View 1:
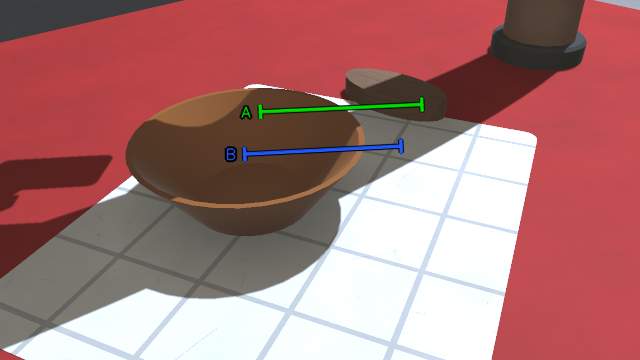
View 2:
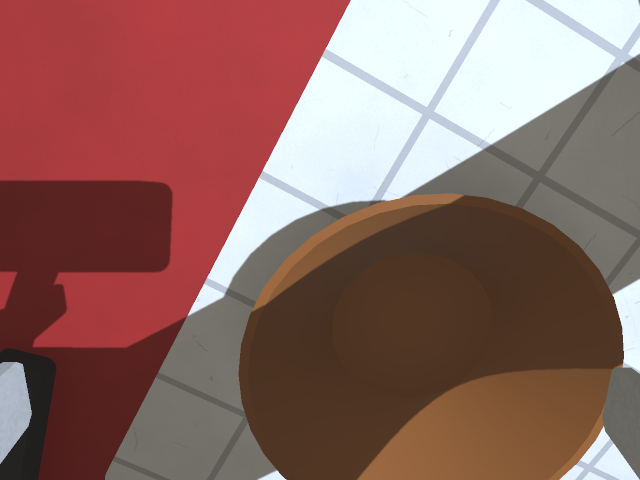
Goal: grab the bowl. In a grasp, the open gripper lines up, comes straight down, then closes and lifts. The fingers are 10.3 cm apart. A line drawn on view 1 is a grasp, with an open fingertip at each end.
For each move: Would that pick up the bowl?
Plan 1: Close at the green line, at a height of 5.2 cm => No
